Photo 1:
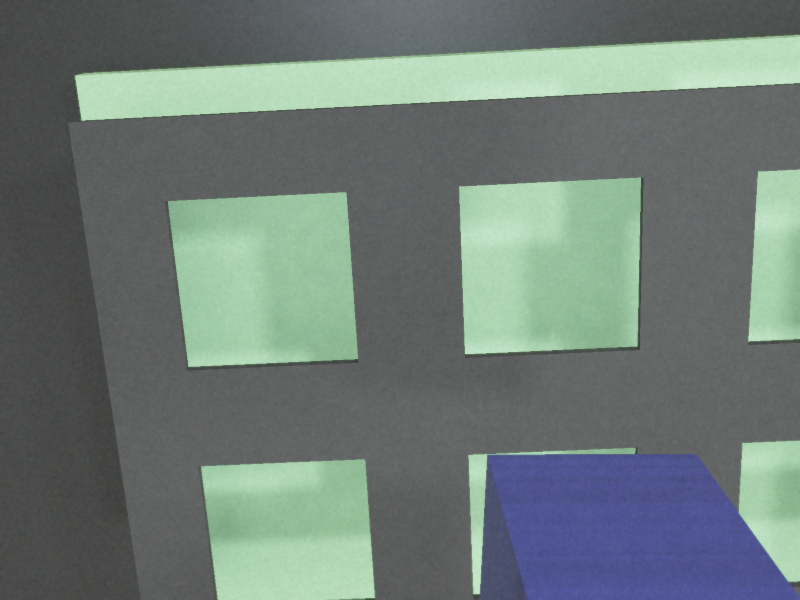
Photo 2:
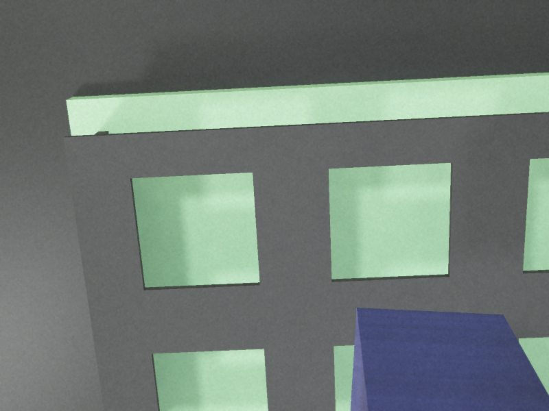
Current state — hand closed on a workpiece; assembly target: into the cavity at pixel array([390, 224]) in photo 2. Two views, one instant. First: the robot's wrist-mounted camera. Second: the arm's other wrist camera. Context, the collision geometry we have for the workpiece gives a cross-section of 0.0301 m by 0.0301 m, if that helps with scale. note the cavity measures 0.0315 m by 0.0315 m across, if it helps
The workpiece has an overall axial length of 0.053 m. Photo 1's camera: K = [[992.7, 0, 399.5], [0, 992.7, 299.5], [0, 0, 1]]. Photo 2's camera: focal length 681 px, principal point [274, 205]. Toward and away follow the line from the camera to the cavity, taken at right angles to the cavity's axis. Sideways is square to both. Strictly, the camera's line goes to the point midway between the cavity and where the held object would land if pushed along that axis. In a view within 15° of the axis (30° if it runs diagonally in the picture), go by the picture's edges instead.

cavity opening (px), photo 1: [553, 525]
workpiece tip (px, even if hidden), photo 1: [582, 543]
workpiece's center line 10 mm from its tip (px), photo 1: [598, 582]
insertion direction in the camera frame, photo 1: [0.01, -0.30, 0.95]
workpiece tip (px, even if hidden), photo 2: [422, 372]
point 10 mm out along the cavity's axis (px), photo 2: [396, 237]
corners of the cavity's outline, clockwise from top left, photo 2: [328, 168], [452, 162], [449, 276], [331, 282]
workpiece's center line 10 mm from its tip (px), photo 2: [429, 399]
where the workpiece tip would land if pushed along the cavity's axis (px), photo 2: [394, 294]
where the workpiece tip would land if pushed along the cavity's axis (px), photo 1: [547, 429]
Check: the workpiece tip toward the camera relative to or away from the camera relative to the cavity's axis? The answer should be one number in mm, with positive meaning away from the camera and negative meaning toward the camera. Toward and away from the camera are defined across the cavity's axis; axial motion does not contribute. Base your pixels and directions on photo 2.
19.3
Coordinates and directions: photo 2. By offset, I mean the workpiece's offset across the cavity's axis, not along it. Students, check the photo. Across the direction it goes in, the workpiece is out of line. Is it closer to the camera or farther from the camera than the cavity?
Farther
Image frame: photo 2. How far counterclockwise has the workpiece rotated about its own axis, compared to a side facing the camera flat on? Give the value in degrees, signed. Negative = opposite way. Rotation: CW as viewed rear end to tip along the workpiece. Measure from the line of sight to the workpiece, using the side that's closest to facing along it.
-18
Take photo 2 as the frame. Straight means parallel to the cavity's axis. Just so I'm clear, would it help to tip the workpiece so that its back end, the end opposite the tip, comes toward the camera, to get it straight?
No
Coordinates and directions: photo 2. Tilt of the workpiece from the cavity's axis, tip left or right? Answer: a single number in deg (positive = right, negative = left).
3
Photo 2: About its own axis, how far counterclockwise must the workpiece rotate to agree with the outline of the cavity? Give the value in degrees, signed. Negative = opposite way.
4
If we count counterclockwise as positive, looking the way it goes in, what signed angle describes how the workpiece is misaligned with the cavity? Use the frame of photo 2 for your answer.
-4°
